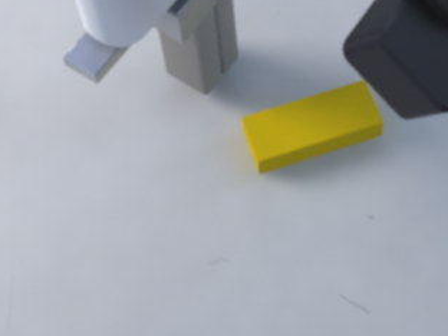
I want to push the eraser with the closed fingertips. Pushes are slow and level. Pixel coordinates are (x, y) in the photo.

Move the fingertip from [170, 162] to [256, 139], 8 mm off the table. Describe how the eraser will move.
It slides along with almost no turn.

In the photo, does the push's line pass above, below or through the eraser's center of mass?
Through it

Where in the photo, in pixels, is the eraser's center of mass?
[312, 126]
